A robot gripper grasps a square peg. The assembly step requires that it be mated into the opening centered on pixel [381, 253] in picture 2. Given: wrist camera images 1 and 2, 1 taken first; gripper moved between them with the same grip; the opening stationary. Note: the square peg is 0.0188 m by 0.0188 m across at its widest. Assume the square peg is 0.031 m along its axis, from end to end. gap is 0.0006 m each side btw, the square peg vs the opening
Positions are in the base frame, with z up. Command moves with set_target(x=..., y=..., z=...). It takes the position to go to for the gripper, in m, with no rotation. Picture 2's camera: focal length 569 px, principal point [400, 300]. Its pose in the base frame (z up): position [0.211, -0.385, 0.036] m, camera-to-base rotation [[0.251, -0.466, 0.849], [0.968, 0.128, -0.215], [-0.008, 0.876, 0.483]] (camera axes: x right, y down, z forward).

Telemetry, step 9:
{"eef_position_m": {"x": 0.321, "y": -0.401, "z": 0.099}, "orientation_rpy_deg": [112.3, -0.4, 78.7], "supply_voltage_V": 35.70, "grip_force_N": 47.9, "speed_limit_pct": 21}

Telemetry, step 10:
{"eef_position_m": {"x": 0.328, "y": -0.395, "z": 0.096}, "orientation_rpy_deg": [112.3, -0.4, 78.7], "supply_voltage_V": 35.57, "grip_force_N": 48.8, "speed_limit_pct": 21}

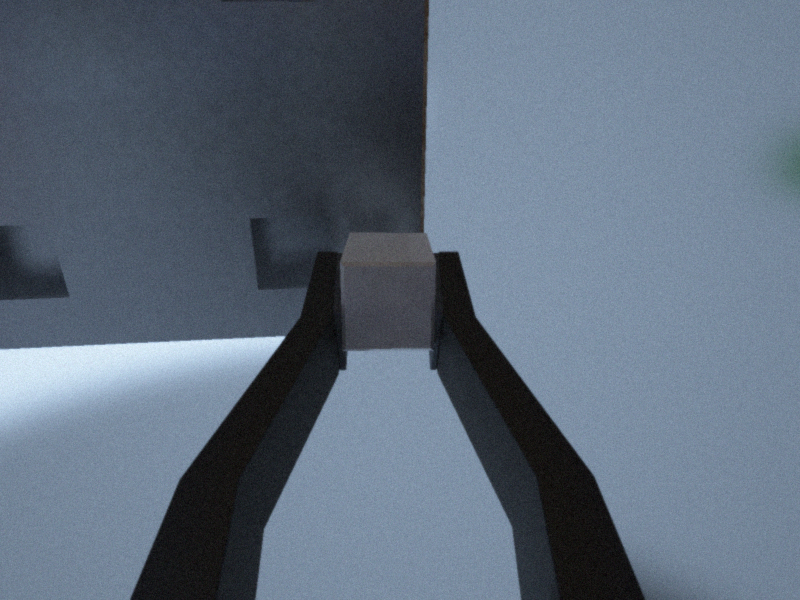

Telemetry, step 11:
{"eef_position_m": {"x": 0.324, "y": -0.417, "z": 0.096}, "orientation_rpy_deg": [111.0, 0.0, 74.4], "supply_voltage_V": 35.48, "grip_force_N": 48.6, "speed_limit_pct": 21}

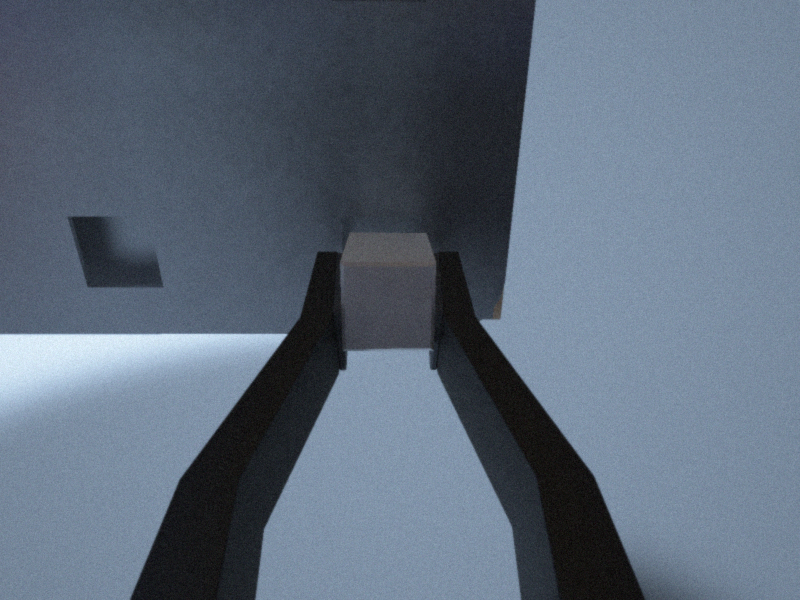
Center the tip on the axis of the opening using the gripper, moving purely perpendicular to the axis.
set_target(x=0.324, y=-0.419, z=0.095)
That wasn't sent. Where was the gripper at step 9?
{"x": 0.321, "y": -0.401, "z": 0.099}
